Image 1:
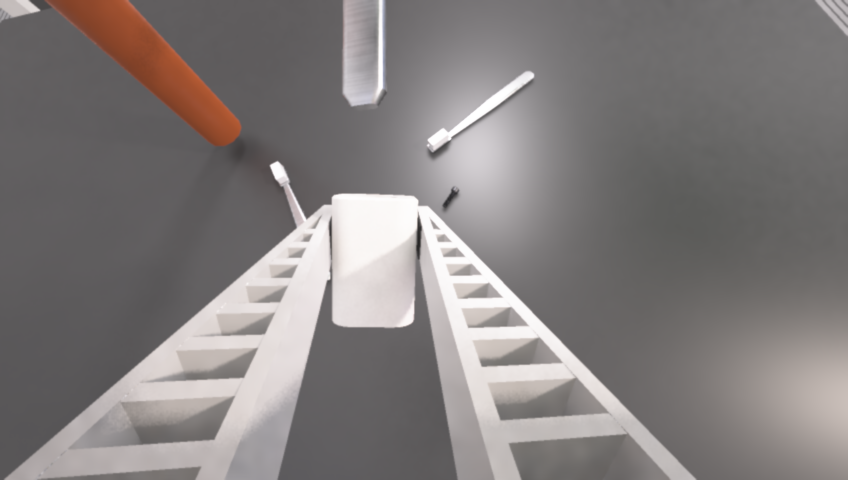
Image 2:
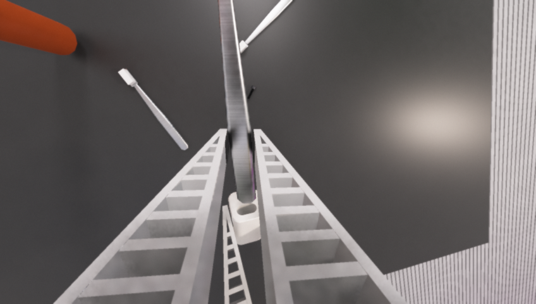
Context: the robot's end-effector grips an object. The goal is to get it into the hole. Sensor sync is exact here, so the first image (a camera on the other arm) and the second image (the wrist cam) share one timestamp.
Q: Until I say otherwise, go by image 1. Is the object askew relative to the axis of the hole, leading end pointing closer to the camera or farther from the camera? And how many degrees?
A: 12° closer
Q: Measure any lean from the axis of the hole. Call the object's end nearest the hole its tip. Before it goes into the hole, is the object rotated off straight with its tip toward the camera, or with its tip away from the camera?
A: It's rotated with its tip toward the camera.
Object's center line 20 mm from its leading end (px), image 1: [364, 42]
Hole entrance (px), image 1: [373, 196]
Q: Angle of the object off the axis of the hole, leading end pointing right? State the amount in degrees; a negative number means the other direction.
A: 1
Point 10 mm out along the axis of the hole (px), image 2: [246, 202]
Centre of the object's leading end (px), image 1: [364, 107]
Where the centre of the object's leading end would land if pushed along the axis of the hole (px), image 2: [246, 220]
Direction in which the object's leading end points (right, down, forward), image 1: [0.01, 1.00, -0.04]
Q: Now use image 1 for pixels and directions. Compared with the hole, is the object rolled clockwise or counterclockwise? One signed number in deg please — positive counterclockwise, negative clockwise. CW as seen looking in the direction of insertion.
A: -20
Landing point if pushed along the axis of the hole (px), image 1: [363, 197]
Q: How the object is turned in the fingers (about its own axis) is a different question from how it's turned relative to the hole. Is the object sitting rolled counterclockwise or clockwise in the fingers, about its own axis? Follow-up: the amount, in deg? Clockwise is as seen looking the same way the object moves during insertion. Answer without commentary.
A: 8° clockwise
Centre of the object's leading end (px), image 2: [247, 201]
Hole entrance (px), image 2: [246, 209]
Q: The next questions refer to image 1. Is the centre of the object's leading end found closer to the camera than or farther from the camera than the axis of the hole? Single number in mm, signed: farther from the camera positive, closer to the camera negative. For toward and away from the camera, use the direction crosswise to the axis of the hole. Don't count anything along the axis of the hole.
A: -9.9
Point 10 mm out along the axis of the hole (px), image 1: [374, 166]
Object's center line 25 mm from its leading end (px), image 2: [244, 174]
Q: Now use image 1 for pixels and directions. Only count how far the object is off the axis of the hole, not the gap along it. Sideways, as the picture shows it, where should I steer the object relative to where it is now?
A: Further right
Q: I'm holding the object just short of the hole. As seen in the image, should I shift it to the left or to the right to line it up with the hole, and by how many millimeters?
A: To the right, 3.2 mm
